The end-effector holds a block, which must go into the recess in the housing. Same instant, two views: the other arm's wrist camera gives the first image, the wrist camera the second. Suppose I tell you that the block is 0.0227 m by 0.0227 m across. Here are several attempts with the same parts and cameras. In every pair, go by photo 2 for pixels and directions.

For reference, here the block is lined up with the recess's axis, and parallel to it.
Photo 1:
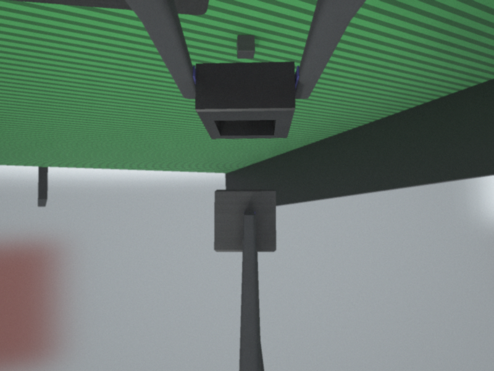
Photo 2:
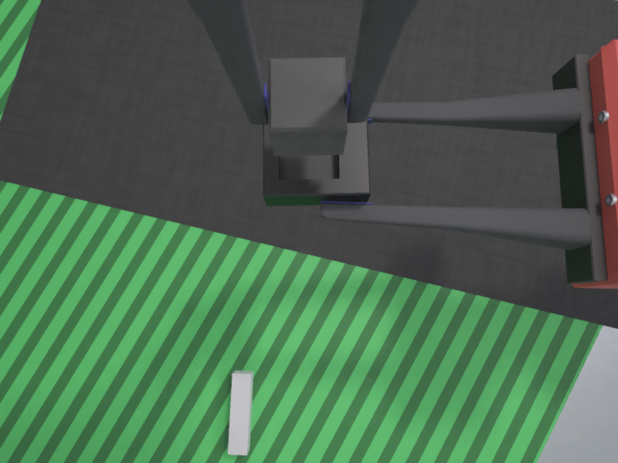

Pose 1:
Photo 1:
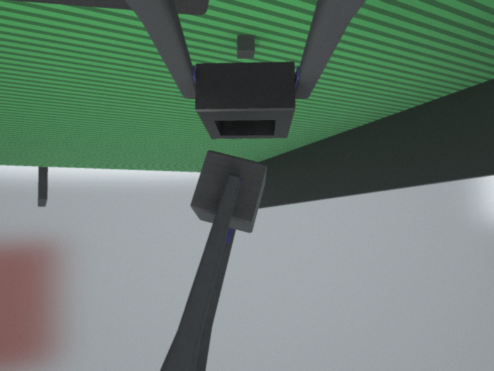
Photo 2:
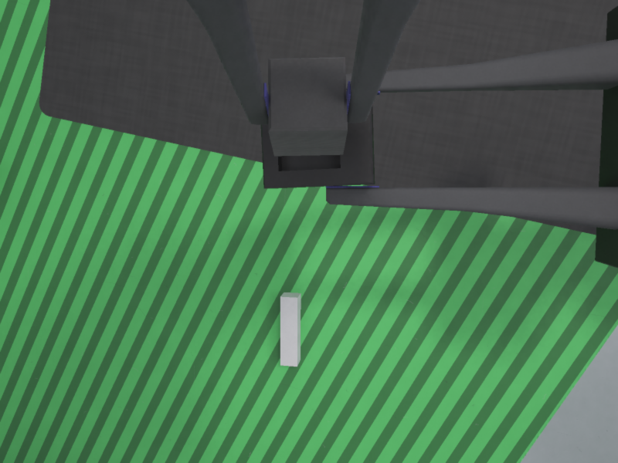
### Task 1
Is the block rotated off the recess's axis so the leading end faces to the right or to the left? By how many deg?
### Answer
Left, 8.7 deg
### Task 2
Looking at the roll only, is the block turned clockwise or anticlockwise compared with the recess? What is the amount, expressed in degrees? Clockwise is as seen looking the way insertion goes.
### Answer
0.0 deg
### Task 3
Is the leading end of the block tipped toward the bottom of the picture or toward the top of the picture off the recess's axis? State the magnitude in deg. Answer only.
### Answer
Down, 15.1 deg
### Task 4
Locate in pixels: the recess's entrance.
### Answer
[307, 137]
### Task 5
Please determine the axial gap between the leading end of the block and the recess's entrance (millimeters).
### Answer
16.0 mm

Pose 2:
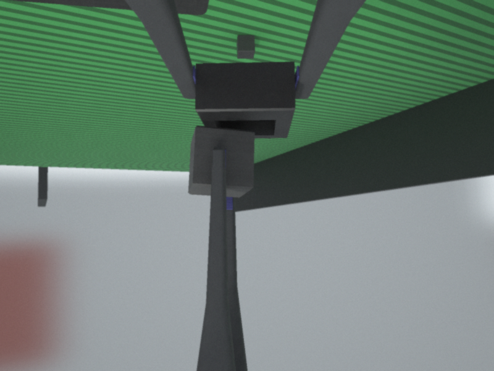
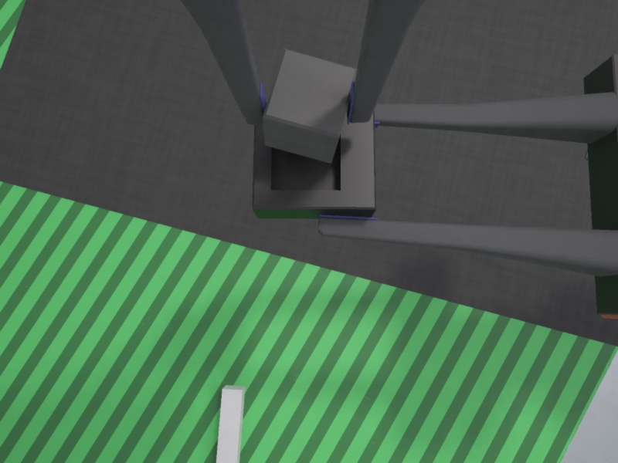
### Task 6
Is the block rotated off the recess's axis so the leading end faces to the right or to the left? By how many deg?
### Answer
Left, 3.8 deg
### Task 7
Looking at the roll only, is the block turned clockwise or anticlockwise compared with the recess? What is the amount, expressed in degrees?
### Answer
Clockwise, 14.7 deg
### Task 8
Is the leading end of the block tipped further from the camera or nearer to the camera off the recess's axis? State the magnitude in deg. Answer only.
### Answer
Nearer, 1.4 deg
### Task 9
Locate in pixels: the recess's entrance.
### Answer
[306, 156]
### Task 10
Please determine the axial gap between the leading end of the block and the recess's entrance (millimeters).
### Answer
3.2 mm

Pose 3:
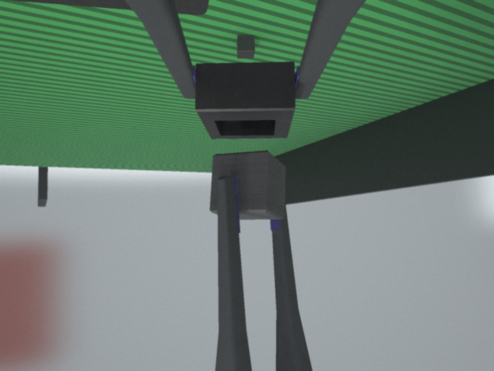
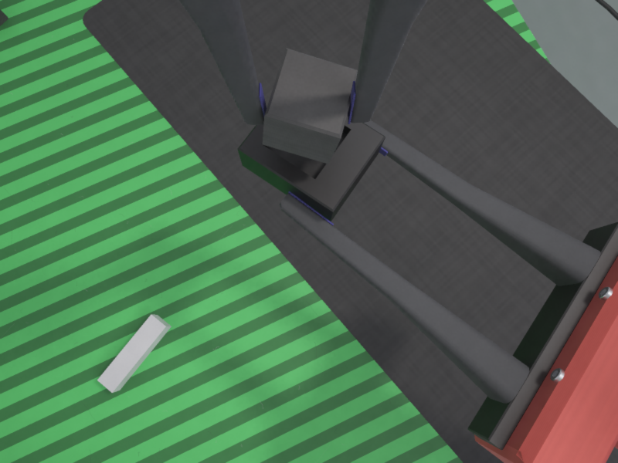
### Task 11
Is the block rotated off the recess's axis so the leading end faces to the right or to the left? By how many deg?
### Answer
Left, 5.5 deg
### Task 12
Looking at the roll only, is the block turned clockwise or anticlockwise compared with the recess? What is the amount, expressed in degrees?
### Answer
Anticlockwise, 19.6 deg
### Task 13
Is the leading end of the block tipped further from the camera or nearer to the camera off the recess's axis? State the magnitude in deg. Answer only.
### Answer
Further, 0.7 deg
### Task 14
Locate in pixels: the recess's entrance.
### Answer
[306, 136]
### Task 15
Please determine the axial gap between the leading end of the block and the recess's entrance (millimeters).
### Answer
12.8 mm
